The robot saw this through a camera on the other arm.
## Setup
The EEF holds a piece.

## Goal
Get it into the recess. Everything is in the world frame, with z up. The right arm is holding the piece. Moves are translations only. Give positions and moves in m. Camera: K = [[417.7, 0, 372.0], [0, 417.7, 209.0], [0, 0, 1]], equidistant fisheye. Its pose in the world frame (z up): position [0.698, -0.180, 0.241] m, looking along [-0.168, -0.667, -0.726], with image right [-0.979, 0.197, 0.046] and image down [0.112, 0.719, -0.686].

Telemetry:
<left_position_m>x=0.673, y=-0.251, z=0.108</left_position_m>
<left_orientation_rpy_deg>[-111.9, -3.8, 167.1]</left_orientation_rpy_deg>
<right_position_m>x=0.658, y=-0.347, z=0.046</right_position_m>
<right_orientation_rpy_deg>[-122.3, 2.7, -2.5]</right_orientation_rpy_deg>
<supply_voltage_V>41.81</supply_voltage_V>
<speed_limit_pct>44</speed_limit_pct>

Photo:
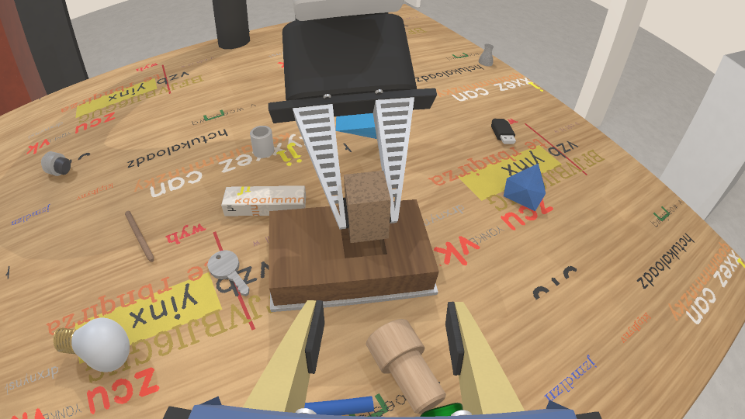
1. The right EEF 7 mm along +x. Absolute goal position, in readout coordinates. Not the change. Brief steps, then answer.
Now at x=0.658, y=-0.347, z=0.046
Move by x=0.007, y=0.000, z=0.000
x: 0.658 + 0.007 = 0.665
y: -0.347 + 0.000 = -0.347
z: 0.046 + 0.000 = 0.046
Answer: x=0.665, y=-0.347, z=0.046
